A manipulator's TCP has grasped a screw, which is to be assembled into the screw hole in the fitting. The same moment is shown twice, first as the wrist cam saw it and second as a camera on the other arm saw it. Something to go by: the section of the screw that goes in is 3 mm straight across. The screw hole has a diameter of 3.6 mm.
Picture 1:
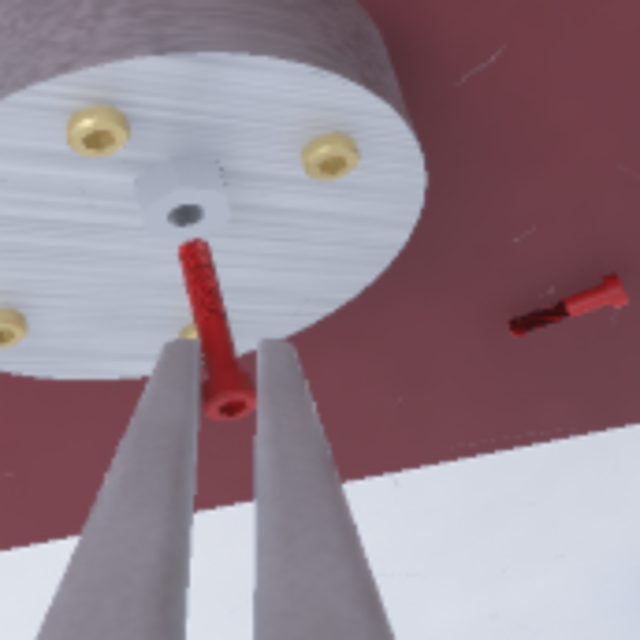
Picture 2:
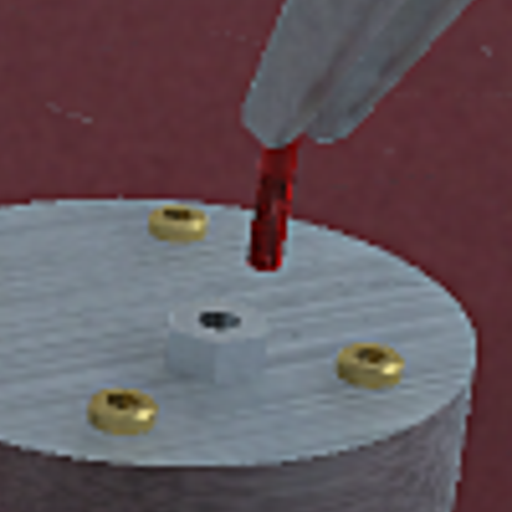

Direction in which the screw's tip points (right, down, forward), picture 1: [-0.22, -0.76, 0.61]
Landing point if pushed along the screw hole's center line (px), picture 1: (181, 192)
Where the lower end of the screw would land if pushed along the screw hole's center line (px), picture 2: (257, 332)
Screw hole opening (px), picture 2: (218, 320)
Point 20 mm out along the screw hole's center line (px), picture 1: (225, 403)
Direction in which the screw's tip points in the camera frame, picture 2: [-0.02, 0.83, 0.56]
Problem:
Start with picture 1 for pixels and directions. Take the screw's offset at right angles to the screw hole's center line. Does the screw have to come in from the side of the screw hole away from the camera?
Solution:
No
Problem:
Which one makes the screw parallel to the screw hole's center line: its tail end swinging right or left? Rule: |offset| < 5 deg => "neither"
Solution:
neither
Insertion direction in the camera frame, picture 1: [-0.19, -0.80, 0.57]
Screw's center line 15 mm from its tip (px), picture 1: (228, 391)
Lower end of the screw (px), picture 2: (264, 264)
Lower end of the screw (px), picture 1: (193, 248)
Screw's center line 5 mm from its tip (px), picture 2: (271, 208)
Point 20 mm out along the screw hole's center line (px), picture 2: (240, 93)
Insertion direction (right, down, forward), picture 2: [0.00, 0.86, 0.52]
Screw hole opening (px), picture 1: (186, 215)
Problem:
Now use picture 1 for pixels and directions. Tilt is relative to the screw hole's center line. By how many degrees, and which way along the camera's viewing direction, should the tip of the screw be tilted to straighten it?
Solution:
3° toward the camera
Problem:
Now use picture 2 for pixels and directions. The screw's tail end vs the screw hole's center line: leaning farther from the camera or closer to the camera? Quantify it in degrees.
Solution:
Closer, 3 deg
